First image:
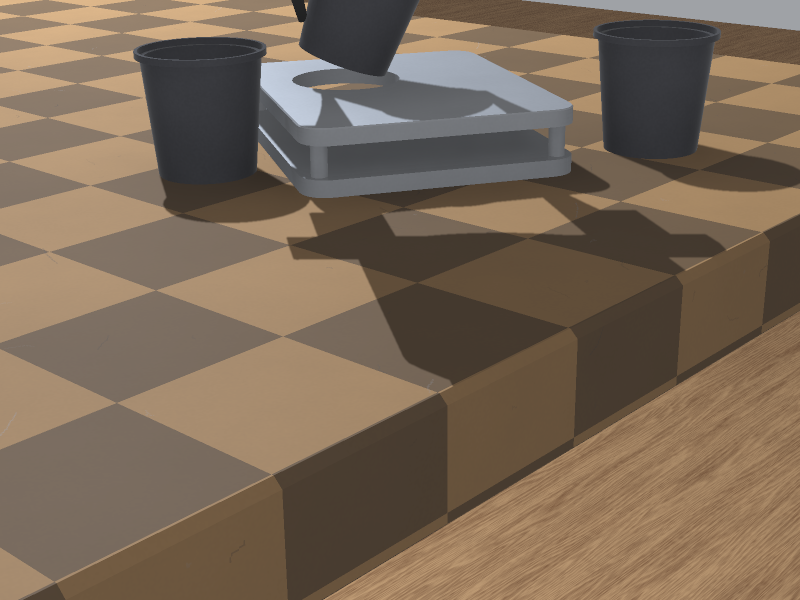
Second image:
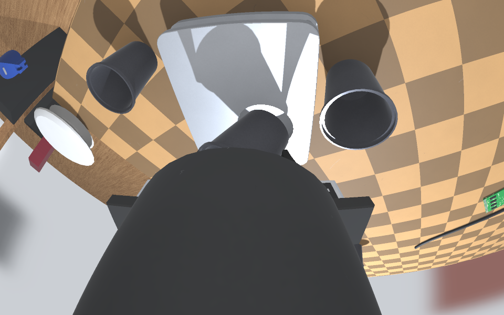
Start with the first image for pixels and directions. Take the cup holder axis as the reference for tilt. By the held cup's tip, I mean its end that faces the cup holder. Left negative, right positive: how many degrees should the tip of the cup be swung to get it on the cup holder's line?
20°

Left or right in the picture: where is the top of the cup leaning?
Right

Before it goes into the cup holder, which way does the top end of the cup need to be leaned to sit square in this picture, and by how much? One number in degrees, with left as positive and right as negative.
20°

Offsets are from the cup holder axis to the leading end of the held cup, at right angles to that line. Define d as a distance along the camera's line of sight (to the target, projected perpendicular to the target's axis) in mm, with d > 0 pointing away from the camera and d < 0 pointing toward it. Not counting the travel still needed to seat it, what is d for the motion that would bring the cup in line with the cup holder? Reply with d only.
4.1

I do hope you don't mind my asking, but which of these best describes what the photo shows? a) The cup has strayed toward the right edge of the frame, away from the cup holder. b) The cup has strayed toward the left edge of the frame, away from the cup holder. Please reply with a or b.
b
